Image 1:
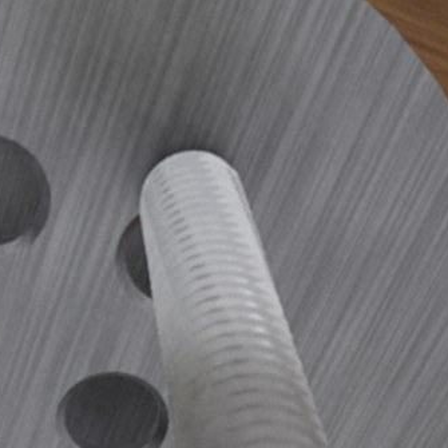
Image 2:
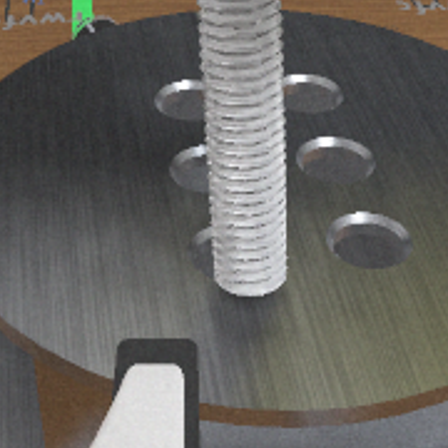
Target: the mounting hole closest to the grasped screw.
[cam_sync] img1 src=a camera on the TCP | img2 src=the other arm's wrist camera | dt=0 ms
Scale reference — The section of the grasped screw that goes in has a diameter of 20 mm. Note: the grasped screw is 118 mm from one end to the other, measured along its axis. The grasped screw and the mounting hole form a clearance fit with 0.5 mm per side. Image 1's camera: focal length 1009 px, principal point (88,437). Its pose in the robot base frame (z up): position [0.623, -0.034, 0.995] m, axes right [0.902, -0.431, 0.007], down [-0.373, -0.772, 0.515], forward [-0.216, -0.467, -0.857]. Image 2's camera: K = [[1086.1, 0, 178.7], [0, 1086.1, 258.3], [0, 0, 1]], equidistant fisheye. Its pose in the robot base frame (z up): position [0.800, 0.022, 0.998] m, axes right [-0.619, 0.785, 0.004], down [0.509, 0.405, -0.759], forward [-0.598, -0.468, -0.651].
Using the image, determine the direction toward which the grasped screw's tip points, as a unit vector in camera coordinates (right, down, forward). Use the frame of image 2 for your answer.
[0.07, 0.82, 0.56]
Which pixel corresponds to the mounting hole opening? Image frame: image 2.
(232,251)
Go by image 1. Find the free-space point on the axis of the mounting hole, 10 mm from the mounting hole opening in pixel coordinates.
(182,278)
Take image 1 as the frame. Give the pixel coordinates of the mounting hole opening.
(177,259)
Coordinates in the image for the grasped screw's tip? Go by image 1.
(190,198)
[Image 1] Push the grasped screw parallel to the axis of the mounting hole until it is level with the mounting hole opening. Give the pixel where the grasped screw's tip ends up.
(189,194)
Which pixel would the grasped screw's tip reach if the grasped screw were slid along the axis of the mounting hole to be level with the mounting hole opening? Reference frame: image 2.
(250,282)
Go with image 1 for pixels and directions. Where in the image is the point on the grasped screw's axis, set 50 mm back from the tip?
(224,339)
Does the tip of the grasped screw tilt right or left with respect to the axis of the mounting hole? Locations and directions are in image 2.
Right
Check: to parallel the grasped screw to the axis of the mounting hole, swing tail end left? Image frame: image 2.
No
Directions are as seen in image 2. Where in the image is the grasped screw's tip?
(250,276)
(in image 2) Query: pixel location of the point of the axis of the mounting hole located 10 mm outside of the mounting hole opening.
(233,223)
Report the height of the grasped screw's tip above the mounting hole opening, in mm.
2 mm
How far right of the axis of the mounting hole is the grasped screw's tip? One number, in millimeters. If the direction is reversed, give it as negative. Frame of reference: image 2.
5
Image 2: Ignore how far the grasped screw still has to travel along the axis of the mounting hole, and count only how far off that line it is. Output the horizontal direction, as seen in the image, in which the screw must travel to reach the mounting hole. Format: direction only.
left
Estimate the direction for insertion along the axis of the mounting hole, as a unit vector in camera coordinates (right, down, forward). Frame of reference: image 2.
[0.00, 0.76, 0.65]
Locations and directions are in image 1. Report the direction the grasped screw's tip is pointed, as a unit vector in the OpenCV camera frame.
[-0.02, -0.62, 0.78]
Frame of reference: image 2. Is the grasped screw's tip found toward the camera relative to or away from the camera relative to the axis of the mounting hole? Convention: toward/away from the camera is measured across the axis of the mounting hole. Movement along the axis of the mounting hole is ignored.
Toward
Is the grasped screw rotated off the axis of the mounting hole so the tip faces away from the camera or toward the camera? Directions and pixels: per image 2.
Toward
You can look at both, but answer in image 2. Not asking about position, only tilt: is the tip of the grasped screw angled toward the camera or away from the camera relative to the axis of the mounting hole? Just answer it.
Toward
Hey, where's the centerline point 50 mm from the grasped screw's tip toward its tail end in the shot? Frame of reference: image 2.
(244,109)
